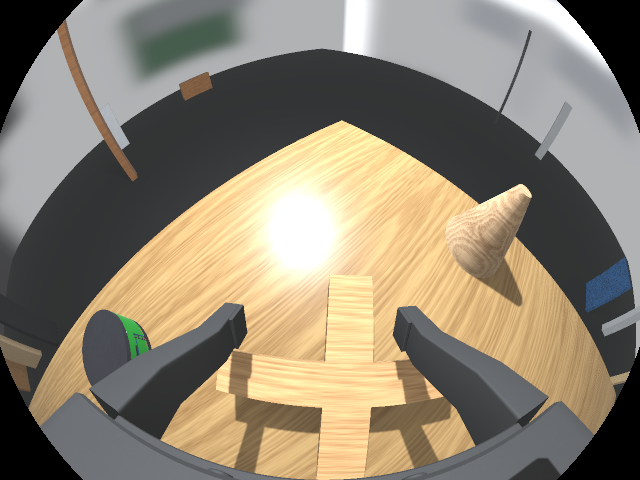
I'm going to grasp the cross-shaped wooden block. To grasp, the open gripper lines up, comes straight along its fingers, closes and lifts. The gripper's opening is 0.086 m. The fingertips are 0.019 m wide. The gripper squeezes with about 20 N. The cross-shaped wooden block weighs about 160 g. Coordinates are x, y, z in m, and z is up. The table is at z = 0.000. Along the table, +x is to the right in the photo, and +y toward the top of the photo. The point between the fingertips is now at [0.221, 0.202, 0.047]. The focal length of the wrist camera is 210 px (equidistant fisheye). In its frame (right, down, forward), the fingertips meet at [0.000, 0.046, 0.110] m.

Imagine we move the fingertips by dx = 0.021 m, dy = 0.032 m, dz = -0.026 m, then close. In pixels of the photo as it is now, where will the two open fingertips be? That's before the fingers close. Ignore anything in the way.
[289, 283] and [404, 282]

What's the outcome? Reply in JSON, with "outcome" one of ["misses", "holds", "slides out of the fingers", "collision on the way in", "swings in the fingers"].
{"outcome": "holds"}

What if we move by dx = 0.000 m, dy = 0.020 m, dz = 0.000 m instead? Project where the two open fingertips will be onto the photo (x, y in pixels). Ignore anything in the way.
[249, 287] and [391, 289]

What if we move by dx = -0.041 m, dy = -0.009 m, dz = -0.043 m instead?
[216, 333] and [323, 343]

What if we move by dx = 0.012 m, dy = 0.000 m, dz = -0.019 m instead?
[272, 325] and [401, 324]

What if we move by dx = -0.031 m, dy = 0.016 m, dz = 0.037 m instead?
[172, 264] and [349, 273]

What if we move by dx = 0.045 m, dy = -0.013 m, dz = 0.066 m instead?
[330, 336] and [543, 301]

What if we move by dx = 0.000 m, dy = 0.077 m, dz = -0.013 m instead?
[265, 222] and [374, 224]
